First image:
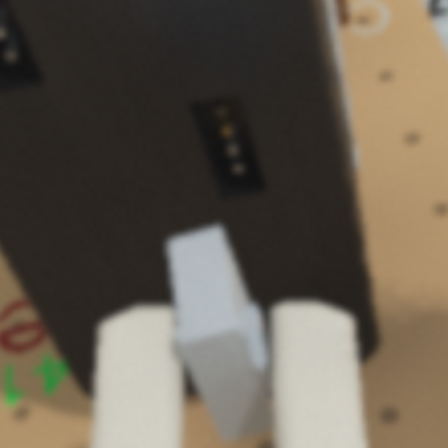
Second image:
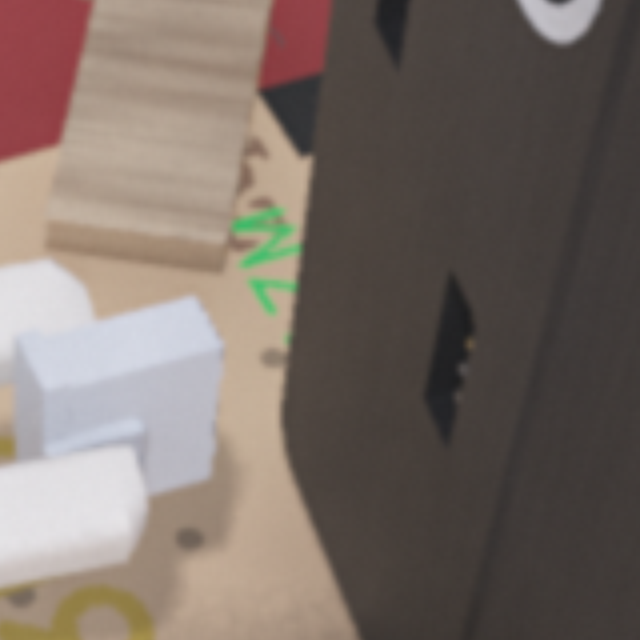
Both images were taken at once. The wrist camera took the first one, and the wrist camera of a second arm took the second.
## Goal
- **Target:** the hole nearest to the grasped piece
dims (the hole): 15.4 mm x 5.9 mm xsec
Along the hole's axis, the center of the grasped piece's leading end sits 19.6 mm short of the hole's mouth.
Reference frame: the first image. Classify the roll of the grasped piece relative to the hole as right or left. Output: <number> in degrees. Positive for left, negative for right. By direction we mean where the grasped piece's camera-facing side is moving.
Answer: 2
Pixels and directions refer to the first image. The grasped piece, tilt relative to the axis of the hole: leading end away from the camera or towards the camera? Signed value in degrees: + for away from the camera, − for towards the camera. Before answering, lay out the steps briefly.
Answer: Leading end at [213, 280]
10 mm back along its center line: [224, 351]
If it were straight, that would be at [215, 354]
The difference has a component of 2.8 px towards the camera
At about 6.14 px/mm, that's 2.8 / 6.14 = 0.5 mm
Its rear end leans asin(0.5 / 10) = 3° that way, so its leading end points away from the camera
Answer: 3
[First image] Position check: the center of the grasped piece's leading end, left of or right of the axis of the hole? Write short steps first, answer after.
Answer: Leading end at [213, 280], hole at [229, 149]
Gap along the axis ≈ 19.6 mm
Pushed straight in, it lands at [210, 154]
Its miss has a component of 19.5 px left
Scale that way ≈ 8.55 px/mm
Offset = 19.5 / 8.55 = 2.3 mm
Answer: left
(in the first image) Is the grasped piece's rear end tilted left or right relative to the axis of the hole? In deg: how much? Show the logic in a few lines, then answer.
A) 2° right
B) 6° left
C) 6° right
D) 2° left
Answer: Leading end at [213, 280]
10 mm back along its center line: [224, 351]
If it were straight, that would be at [215, 354]
The difference has a component of 9.8 px right
At about 10.01 px/mm, that's 9.8 / 10.01 = 1.0 mm
Its rear end leans asin(1.0 / 10) = 6° that way, so its leading end points left
Answer: C
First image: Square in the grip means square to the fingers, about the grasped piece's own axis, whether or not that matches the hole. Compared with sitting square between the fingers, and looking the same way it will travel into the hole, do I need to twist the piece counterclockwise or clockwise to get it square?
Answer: clockwise
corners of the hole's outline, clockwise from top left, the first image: [188, 103], [240, 93], [267, 191], [220, 200]
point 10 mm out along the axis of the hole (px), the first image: [232, 210]
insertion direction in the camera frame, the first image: [-0.03, -0.77, 0.63]
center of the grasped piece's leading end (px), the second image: [205, 388]
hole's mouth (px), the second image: [448, 361]
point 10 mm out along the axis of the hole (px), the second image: [330, 385]
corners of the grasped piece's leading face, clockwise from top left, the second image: [197, 295], [226, 345], [212, 477], [185, 429]
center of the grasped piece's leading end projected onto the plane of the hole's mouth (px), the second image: [438, 341]
